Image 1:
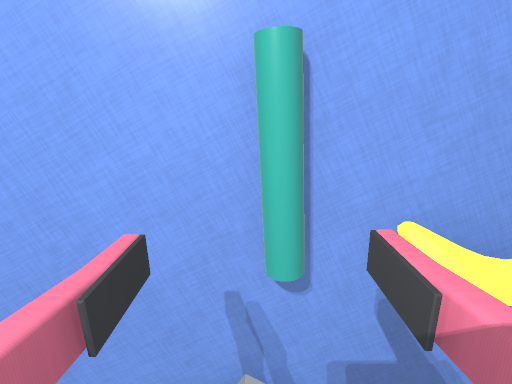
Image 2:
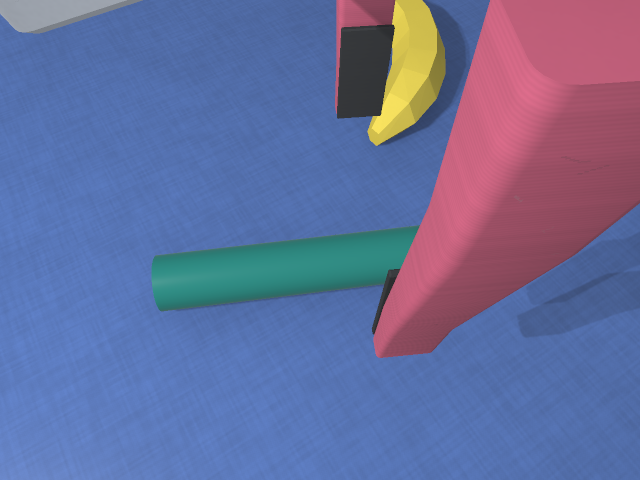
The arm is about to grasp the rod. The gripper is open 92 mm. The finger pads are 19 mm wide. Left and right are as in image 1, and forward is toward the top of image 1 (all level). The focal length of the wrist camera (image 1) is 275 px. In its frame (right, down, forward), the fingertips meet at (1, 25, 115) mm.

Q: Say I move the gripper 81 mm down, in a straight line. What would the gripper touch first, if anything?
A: Nothing
